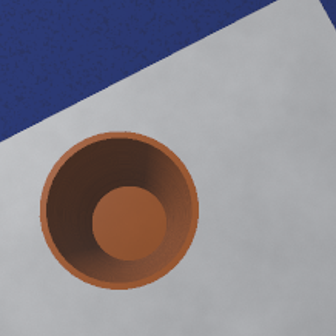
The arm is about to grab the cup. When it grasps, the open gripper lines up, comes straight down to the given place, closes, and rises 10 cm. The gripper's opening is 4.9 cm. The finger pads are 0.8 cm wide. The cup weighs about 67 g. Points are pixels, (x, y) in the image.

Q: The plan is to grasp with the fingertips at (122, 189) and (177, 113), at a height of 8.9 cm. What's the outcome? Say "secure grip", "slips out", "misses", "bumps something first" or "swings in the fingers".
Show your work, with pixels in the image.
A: Way in: clear.
Between the pads: nothing. They close 0.3 cm short of it.
Answer: misses
